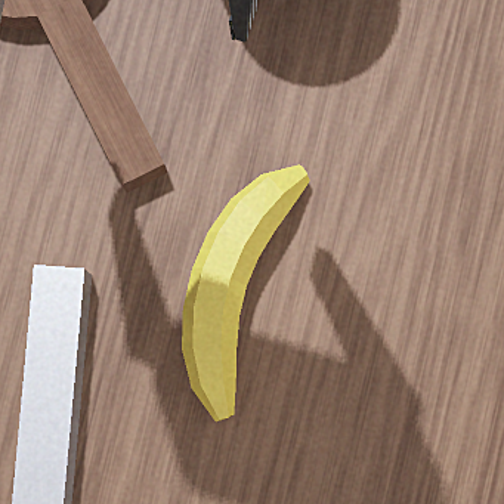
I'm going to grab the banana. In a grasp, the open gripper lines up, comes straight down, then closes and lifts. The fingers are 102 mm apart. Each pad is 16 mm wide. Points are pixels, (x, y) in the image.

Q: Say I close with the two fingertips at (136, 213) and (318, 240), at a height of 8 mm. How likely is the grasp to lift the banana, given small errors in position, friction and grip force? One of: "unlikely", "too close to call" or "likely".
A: likely
